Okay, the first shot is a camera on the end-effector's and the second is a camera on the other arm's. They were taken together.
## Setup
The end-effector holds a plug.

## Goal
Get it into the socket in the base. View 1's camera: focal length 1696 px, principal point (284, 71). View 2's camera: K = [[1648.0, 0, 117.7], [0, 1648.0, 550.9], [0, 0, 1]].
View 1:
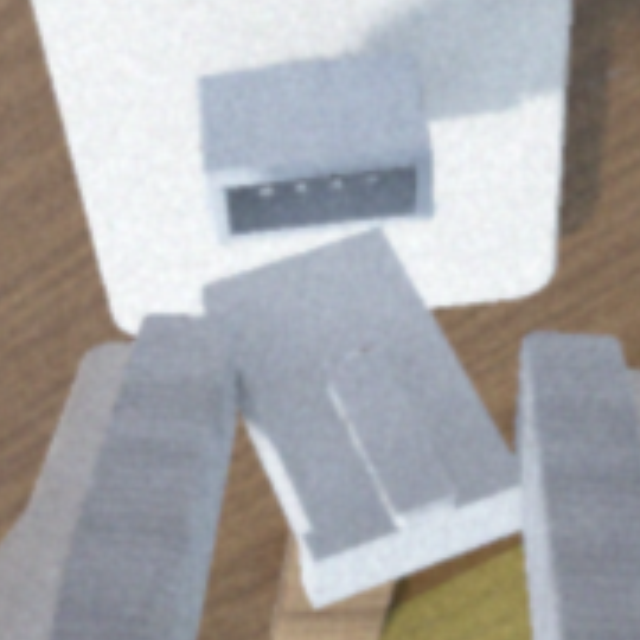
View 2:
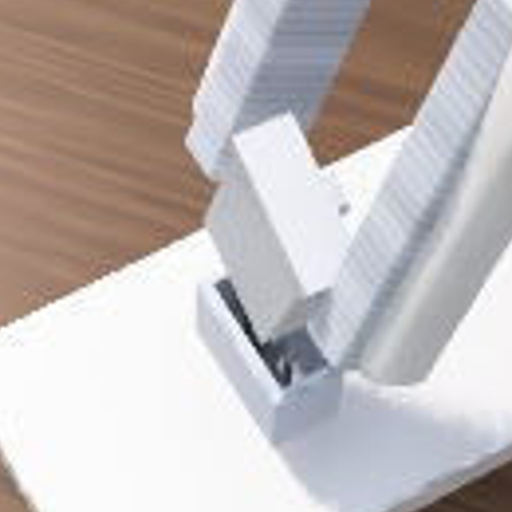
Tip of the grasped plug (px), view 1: (290, 275)
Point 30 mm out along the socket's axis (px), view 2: (286, 140)
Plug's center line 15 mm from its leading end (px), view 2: (284, 226)
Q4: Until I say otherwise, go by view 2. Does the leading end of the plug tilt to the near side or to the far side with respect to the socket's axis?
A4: Far side
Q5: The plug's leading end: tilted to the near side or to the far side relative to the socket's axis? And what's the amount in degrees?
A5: Far side, 15°
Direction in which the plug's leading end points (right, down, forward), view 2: [-0.09, 0.10, 0.99]
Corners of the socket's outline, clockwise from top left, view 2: (212, 284), (258, 260), (329, 364), (281, 389)
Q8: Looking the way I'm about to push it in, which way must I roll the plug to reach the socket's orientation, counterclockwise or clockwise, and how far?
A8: Counterclockwise, 4°.
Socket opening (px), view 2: (270, 323)
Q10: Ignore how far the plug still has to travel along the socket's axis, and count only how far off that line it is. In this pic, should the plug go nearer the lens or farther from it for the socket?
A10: Nearer
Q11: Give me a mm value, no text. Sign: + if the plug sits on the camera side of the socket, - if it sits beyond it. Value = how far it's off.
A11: -2
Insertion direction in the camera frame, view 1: [-0.08, -0.71, 0.70]
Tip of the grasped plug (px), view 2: (255, 273)
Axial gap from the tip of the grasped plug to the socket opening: 6 mm
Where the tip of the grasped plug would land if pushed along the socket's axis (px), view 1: (283, 208)
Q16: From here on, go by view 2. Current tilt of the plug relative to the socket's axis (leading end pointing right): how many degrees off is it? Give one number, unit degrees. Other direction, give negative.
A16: -9
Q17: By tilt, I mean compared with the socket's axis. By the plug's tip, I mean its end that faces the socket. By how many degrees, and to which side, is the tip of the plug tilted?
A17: 9° to the left
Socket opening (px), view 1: (321, 201)
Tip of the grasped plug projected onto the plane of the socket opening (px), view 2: (252, 304)
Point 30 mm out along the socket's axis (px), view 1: (372, 600)
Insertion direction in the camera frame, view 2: [0.04, 0.36, 0.93]
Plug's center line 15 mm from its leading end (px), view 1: (381, 454)
